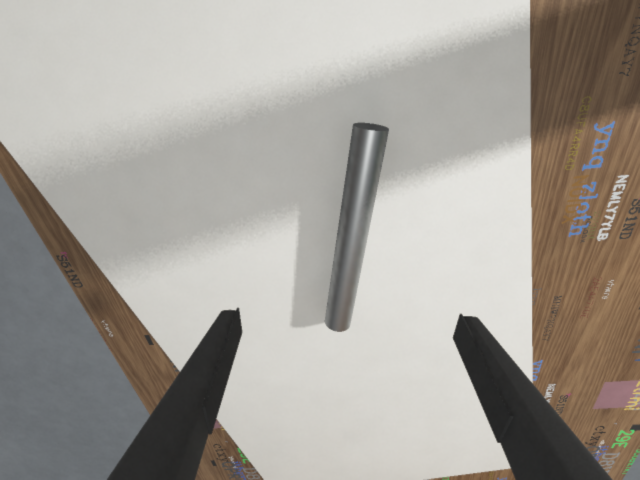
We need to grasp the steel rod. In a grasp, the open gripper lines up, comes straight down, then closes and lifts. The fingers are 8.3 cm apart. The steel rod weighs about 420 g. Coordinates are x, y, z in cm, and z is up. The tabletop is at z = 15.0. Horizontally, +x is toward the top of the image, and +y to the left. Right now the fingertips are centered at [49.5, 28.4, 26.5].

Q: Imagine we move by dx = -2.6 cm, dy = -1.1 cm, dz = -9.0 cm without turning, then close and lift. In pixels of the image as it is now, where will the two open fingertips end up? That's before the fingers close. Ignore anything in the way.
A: [292, 252] and [418, 255]

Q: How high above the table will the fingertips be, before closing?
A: 2.5 cm

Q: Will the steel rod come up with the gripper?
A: No.
